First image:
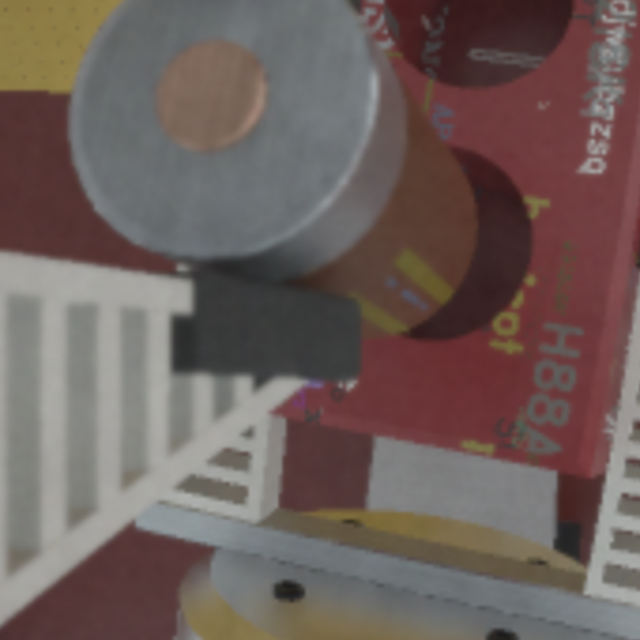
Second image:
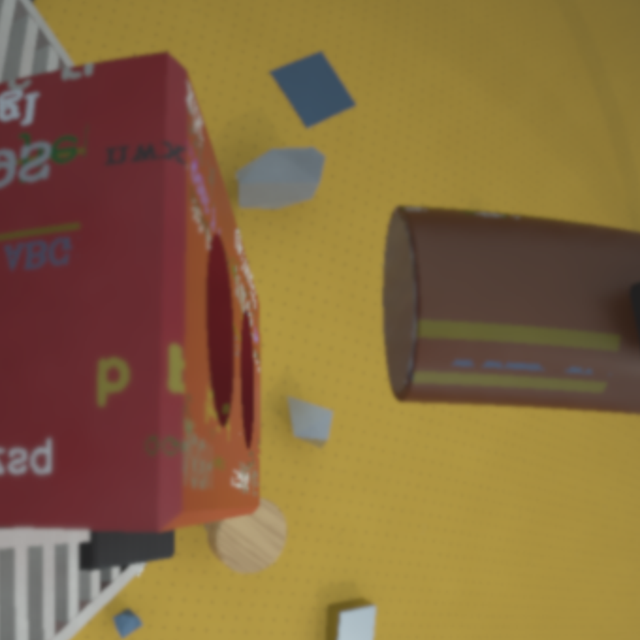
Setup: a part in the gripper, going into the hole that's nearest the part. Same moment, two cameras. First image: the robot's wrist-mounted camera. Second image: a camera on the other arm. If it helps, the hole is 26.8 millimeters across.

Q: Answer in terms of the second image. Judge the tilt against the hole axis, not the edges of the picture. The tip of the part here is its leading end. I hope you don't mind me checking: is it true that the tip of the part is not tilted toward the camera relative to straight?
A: No

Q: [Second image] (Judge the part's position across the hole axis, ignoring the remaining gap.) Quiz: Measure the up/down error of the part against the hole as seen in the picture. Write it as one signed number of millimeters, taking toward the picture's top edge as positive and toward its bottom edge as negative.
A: +3.5 mm

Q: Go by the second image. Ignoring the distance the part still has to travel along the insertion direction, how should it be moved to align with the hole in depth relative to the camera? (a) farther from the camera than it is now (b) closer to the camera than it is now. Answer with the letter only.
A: a

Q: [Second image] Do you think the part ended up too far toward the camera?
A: Yes
